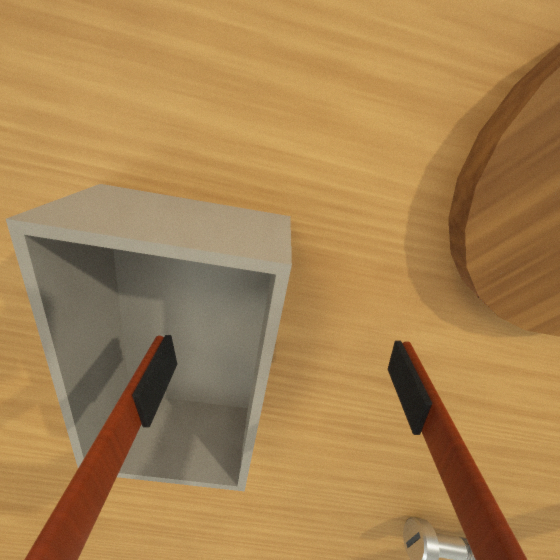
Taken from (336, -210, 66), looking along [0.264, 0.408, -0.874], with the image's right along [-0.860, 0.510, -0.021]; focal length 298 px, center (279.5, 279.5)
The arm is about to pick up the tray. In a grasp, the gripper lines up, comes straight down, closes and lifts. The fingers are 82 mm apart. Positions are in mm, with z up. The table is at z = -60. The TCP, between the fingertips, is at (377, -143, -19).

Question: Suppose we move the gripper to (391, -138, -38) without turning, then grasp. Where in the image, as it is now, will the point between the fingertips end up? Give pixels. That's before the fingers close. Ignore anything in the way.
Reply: (261, 342)

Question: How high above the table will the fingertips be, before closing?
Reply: 22 mm

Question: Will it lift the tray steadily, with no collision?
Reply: Yes

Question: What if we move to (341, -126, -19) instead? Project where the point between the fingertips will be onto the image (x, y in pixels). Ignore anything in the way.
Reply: (388, 344)

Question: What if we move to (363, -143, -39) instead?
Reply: (312, 306)
